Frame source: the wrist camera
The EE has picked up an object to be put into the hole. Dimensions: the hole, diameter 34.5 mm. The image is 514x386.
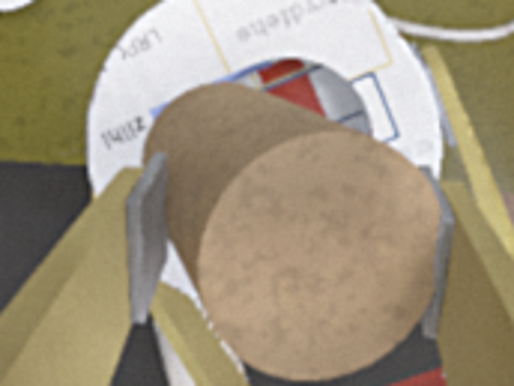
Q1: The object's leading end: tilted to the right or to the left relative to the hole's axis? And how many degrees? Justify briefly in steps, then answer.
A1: Leading end at (221, 162)
50 mm back along its center line: (306, 241)
If it were straight, that would be at (180, 291)
The difference has a component of 113.9 px to the right
At about 8.05 px/mm, that's 113.9 / 8.05 = 14.1 mm
Its back end leans asin(14.1 / 50) = 16° that way, so its leading end points to the left
So: left, 16°
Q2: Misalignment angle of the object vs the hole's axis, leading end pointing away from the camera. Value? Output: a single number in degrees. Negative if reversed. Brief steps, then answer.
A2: Leading end at (221, 162)
50 mm back along its center line: (306, 241)
If it were straight, that would be at (180, 291)
The difference has a component of 62.6 px nearer to the camera
At about 7.16 px/mm, that's 62.6 / 7.16 = 8.7 mm
Its back end leans asin(8.7 / 50) = 10° that way, so its leading end points further from the camera
So: 10
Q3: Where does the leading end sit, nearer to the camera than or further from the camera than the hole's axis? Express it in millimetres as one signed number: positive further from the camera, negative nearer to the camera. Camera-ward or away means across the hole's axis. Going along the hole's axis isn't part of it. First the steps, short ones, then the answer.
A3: Leading end at (221, 162), hole at (289, 140)
Gap along the axis ≈ 14.9 mm
Pushed straight in, it lands at (229, 138)
Its miss has a component of 9.5 px further from the camera
Scale that way ≈ 4.68 px/mm
Offset = 9.5 / 4.68 = 2.0 mm
So: 2.0
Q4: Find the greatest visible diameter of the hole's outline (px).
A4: 168 px
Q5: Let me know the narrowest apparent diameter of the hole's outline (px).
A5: 160 px
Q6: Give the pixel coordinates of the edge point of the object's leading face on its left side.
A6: (142, 151)
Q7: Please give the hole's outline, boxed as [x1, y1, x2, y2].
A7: [205, 56, 373, 217]
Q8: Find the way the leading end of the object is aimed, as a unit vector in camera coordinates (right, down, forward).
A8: [-0.21, -0.22, 0.95]
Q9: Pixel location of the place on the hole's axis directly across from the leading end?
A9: (287, 164)
